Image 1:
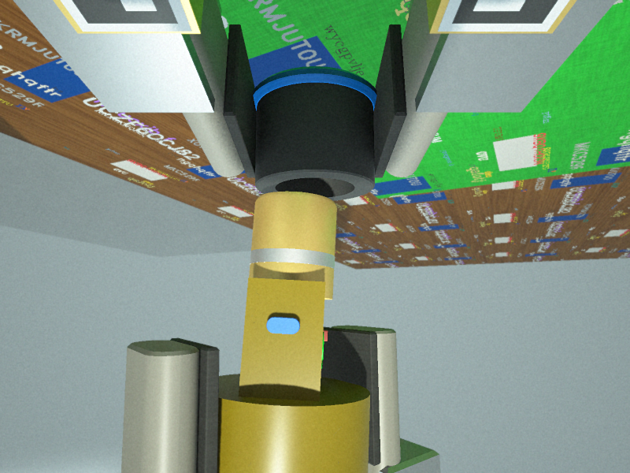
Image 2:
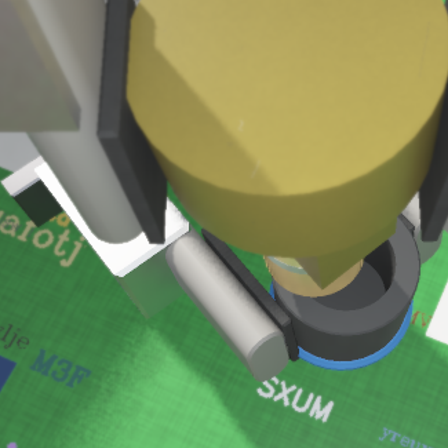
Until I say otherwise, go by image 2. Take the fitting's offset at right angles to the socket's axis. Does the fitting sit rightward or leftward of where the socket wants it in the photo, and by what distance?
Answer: Leftward, 6.3 mm
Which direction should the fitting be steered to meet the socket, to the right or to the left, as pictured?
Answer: It should be steered to the right.
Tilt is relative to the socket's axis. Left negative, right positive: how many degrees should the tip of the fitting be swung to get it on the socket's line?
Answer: -4°
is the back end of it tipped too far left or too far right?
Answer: left
